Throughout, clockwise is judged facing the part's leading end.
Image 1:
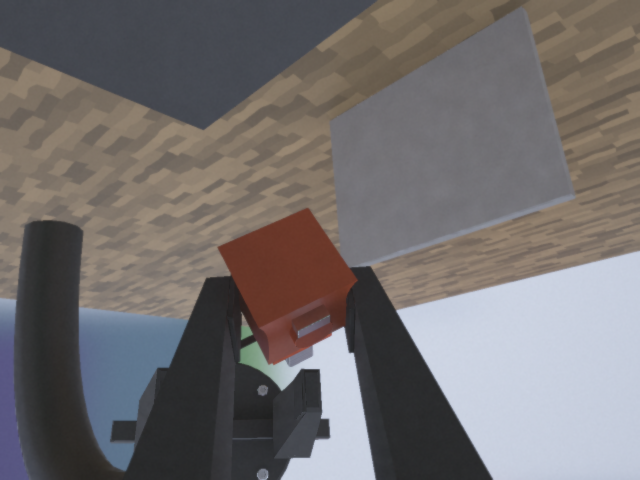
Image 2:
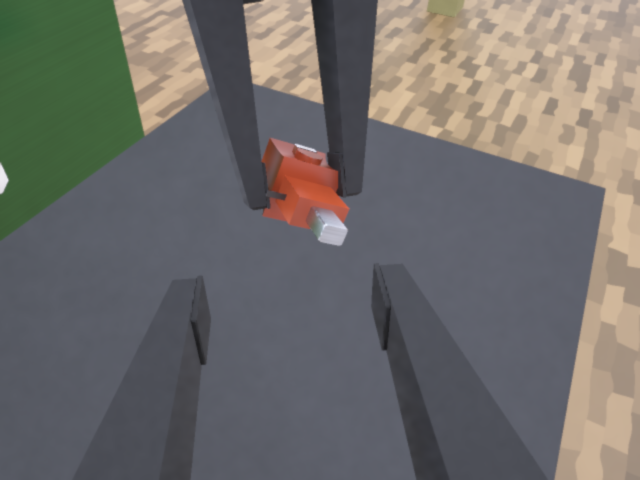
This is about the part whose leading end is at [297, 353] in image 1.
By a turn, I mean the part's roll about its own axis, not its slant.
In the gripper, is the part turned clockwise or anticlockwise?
clockwise
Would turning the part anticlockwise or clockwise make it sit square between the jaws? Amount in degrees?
anticlockwise, 23.2 deg
